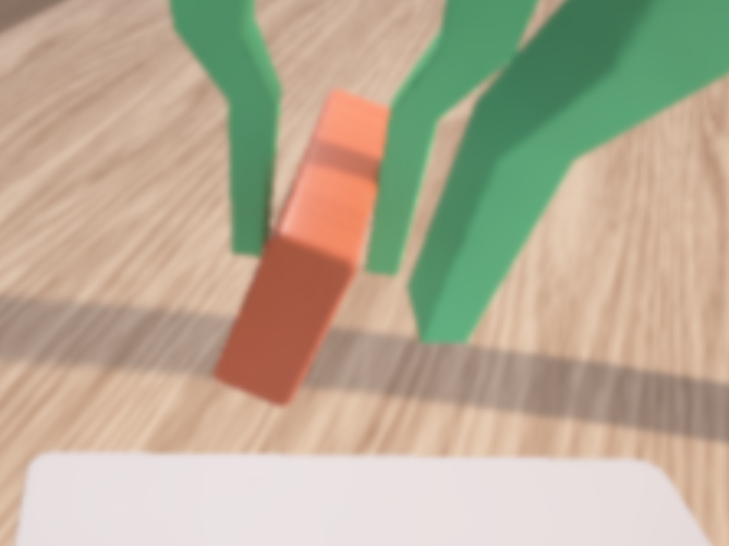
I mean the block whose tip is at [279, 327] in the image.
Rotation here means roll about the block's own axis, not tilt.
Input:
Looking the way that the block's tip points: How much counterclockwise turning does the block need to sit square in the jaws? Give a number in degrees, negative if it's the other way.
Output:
-15.9

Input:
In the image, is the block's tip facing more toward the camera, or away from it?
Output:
Toward

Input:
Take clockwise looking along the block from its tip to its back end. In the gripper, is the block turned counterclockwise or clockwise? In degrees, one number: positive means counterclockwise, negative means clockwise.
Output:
-15.9

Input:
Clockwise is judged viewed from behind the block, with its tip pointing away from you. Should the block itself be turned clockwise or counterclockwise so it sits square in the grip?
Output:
Clockwise
